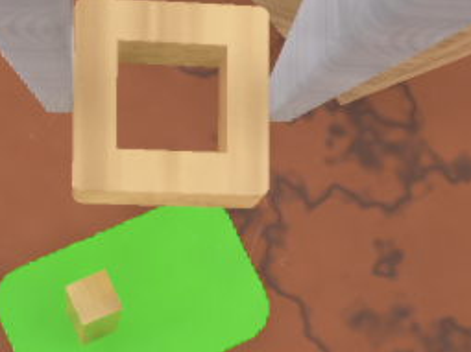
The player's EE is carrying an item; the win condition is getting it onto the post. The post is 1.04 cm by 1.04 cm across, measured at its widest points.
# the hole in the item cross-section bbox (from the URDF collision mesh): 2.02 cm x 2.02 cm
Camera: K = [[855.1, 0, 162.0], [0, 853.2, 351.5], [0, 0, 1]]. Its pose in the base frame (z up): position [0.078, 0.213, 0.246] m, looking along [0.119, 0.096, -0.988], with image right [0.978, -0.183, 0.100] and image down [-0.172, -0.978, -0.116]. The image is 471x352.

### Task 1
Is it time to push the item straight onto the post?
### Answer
No. Tilt the item's top 2° toward the top of the picture, pivoting on its leading end. Turn it 25° counterclockwise, as seen from its top. Shift the item 12.8 mm left and 27.7 mm toward the bottom of the picture. Then guide it straight on.
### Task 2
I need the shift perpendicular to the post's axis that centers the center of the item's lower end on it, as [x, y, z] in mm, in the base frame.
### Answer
[-17.7, -24.9, 0.0]
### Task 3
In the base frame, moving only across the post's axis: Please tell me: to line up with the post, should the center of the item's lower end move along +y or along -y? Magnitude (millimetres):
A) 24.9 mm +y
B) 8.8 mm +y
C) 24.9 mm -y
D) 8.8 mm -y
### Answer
C
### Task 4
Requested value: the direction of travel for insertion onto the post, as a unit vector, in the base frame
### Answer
[0.00, 0.00, -1.00]
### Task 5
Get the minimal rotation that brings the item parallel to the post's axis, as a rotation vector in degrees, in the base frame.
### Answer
[-2, 1, 0]
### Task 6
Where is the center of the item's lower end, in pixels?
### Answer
[166, 115]
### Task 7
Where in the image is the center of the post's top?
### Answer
[94, 297]
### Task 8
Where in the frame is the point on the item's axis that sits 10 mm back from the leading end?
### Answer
[172, 96]
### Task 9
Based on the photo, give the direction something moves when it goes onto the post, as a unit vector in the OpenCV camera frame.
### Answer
[-0.10, 0.12, 0.99]
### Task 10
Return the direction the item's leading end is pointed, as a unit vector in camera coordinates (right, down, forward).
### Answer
[-0.09, 0.07, 0.99]
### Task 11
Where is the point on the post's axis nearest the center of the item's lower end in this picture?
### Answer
[99, 254]
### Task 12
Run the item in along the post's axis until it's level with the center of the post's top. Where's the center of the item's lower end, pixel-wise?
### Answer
[147, 186]
